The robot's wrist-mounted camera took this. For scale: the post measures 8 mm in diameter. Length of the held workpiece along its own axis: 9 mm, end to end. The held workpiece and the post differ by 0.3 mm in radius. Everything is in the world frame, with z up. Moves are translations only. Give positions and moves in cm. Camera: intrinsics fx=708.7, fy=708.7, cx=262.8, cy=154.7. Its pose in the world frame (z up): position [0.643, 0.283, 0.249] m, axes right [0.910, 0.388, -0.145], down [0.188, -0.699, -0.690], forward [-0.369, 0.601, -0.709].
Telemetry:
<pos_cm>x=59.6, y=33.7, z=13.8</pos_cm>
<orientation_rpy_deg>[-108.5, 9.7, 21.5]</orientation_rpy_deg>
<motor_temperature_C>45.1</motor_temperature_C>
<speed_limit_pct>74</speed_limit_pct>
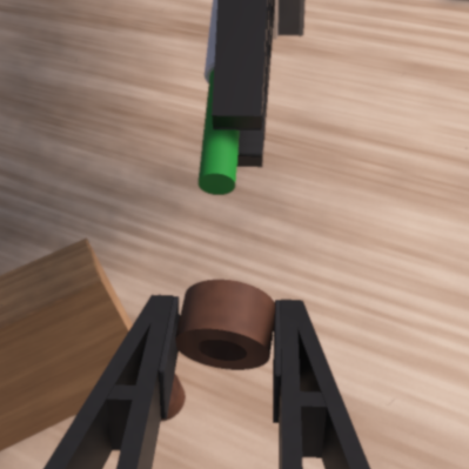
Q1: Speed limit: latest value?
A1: 74%
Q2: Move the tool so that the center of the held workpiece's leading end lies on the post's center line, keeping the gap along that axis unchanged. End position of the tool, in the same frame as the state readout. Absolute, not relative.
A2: x=59.1, y=33.5, z=13.4
